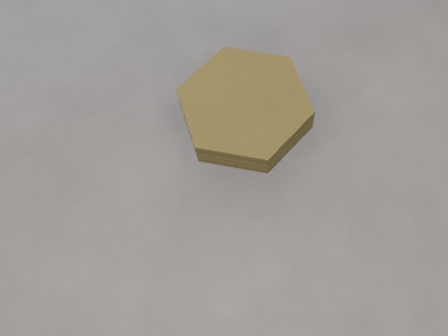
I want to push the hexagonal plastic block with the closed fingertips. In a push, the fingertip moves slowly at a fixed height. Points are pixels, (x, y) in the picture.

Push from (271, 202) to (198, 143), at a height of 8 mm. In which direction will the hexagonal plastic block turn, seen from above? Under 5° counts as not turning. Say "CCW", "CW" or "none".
CW
